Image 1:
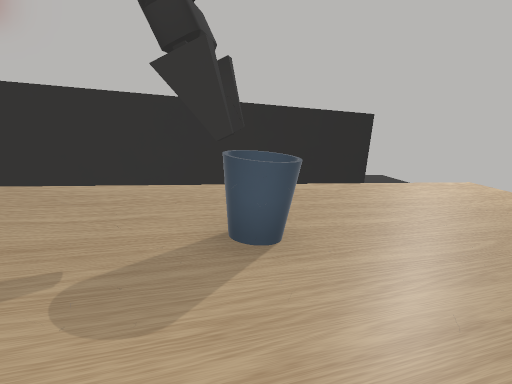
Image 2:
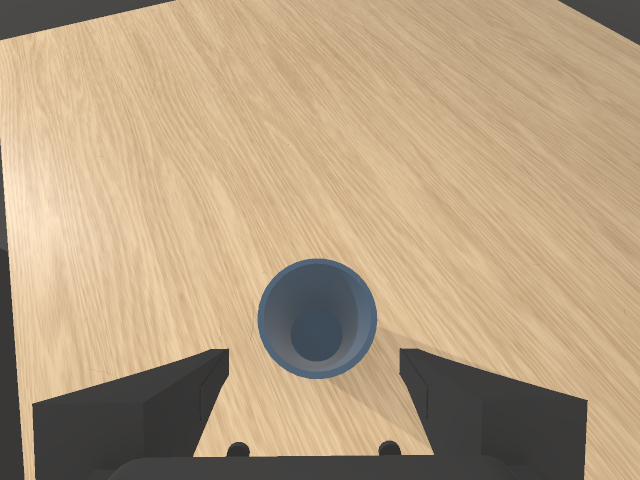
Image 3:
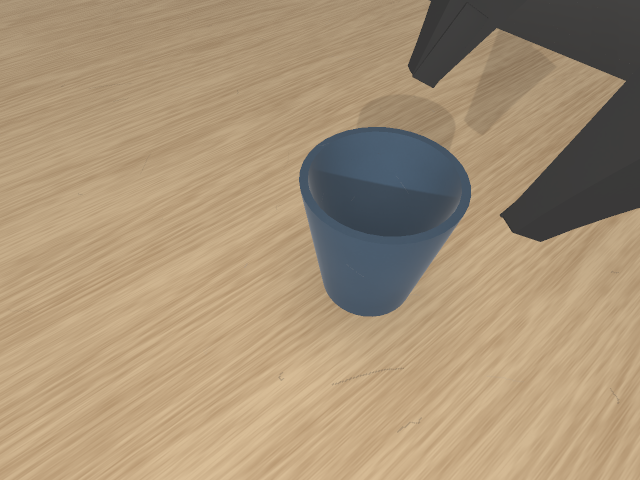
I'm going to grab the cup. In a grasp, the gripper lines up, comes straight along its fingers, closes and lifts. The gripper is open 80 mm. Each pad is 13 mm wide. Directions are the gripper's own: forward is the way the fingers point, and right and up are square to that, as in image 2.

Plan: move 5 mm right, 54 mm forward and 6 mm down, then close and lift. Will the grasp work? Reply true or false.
true

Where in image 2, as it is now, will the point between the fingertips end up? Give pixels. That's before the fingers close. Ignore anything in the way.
(322, 331)

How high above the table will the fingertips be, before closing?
37 mm

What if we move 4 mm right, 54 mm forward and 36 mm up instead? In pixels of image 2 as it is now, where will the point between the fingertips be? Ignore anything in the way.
(320, 269)

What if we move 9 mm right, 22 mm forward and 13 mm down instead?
(331, 366)

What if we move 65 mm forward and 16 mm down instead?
(314, 339)

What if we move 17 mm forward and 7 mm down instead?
(314, 358)
